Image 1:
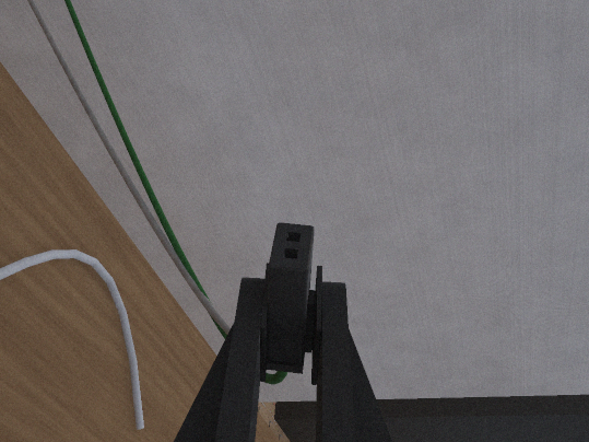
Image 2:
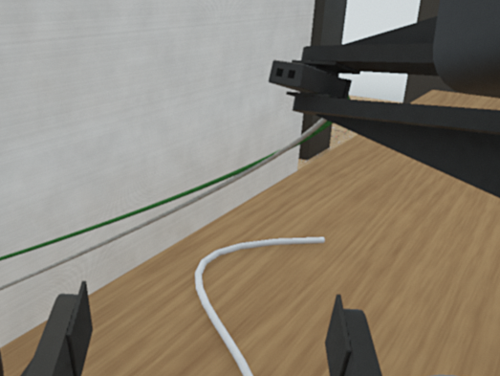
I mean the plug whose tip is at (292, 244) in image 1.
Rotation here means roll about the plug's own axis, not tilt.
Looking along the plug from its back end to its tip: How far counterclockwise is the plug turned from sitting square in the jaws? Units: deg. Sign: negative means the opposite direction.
4.6

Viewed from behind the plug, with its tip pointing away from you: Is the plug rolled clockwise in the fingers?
No

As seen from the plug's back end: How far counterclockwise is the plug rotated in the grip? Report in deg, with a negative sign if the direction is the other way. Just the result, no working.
4.6

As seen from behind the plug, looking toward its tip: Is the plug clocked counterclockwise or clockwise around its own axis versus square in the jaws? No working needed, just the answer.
Counterclockwise

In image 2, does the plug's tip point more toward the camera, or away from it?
Toward
